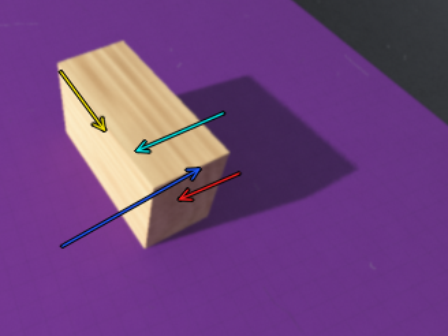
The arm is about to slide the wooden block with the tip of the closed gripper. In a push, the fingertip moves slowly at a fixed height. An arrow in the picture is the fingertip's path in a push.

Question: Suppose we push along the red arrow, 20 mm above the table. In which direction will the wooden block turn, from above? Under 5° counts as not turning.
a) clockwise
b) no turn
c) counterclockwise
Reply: a
